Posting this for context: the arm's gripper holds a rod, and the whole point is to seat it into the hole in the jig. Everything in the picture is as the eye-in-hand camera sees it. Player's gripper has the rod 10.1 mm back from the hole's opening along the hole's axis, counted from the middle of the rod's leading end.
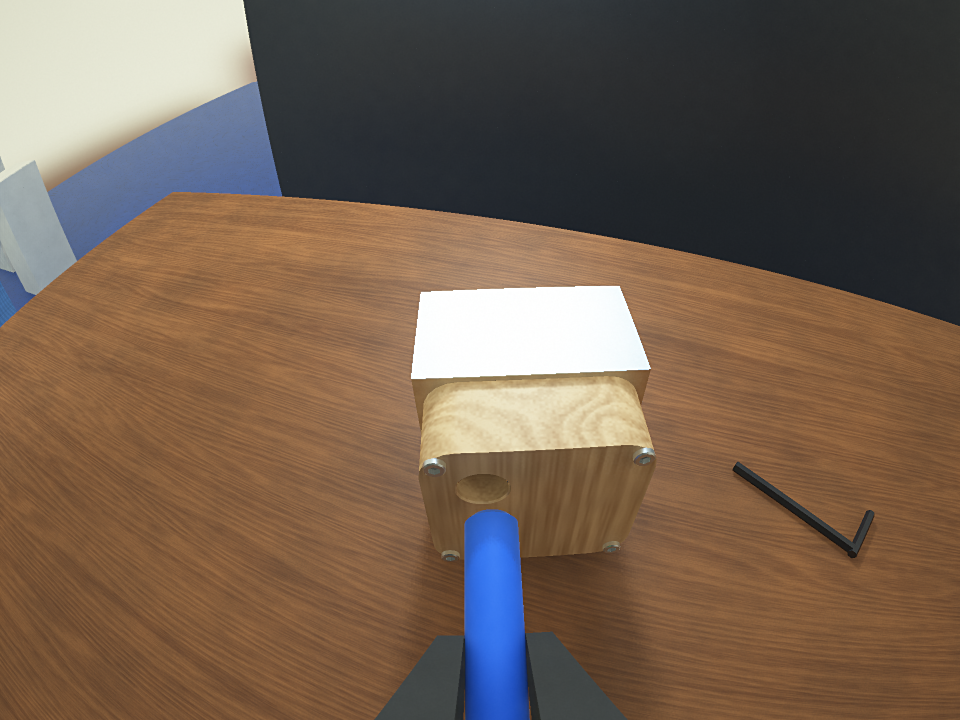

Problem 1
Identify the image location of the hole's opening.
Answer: (482, 489)
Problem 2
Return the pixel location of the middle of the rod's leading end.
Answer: (491, 519)
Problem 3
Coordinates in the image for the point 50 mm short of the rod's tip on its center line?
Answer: (496, 683)
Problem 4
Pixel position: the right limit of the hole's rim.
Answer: (509, 488)
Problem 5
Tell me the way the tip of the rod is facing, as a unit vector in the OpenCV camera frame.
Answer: [-0.02, -0.68, 0.73]
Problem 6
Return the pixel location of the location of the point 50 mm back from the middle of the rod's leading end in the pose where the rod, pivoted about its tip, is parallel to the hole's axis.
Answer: (497, 683)
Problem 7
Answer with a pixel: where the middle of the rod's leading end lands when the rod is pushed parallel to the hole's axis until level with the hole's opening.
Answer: (490, 491)
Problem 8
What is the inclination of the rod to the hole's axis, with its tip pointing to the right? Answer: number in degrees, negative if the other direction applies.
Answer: 0
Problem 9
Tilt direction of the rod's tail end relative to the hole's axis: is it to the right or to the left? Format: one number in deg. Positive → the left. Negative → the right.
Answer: 0
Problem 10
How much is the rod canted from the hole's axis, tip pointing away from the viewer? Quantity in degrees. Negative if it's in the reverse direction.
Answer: 0
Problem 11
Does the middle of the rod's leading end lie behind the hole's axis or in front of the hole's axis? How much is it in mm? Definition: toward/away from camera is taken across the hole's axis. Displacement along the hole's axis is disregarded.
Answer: behind, 1.0 mm
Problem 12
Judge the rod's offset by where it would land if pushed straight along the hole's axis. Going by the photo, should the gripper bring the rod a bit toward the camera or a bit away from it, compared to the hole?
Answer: A bit toward the camera, 1.0 mm.
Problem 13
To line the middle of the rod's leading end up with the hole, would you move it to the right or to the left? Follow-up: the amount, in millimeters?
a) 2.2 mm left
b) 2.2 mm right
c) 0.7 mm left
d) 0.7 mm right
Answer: a
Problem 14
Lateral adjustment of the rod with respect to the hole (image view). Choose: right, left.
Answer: Left
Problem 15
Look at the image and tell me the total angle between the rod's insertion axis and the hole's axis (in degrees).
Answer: 0 degrees
